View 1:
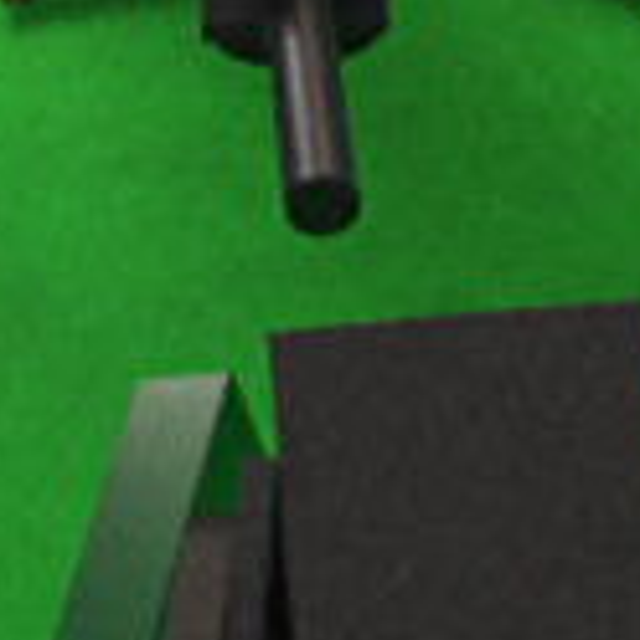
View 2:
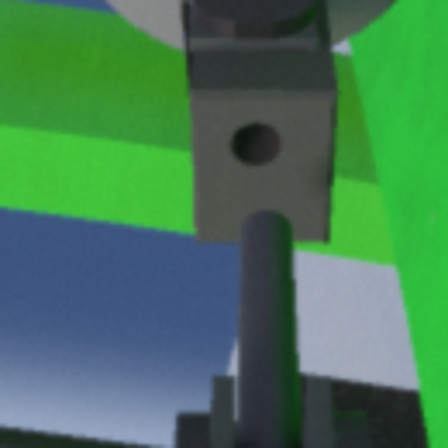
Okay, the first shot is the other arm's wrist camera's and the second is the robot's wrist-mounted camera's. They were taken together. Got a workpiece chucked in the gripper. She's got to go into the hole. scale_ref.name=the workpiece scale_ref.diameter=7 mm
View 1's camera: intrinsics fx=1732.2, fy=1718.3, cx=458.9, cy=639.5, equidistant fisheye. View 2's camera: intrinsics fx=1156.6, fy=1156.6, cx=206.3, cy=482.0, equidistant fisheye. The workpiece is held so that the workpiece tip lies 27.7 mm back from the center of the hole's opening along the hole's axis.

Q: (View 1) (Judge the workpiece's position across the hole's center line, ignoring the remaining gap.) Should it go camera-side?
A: Yes.

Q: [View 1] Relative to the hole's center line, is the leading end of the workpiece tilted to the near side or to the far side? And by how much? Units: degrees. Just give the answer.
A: 0°

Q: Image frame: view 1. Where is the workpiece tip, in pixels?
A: [323, 210]

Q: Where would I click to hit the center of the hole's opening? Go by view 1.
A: [393, 407]

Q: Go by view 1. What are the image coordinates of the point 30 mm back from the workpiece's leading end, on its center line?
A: [301, 39]

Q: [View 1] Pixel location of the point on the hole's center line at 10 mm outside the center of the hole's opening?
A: [380, 324]

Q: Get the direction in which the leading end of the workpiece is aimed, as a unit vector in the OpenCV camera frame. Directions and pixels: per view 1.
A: [0.13, 0.78, -0.62]

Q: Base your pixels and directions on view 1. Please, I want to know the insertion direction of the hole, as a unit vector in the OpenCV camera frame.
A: [0.13, 0.78, -0.62]

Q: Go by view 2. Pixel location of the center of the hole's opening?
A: [256, 145]

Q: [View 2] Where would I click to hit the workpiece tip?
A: [266, 229]

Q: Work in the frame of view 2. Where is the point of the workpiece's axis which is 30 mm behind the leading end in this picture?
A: [268, 381]

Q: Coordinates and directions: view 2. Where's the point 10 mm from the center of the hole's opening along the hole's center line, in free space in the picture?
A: [257, 180]

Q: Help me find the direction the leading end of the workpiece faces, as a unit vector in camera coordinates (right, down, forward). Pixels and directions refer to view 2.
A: [0.03, -0.73, 0.68]

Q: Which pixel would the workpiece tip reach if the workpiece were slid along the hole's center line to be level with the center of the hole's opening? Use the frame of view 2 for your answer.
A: [264, 126]

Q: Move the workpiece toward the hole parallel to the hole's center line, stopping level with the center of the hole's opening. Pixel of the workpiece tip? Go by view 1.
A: [350, 422]

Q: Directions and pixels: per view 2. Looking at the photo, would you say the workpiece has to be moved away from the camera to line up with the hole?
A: Yes

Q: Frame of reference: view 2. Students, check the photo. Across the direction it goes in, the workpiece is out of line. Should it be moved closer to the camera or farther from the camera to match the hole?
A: Farther
